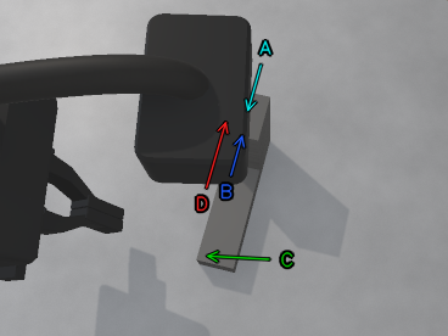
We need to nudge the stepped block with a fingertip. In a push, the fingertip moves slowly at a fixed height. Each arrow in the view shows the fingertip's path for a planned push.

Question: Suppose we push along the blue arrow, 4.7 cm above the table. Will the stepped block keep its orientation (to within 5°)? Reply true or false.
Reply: true

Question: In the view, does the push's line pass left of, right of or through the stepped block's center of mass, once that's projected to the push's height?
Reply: Through it

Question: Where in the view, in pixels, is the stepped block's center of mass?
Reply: [240, 166]

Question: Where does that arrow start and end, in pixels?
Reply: From [230, 175] to [241, 136]
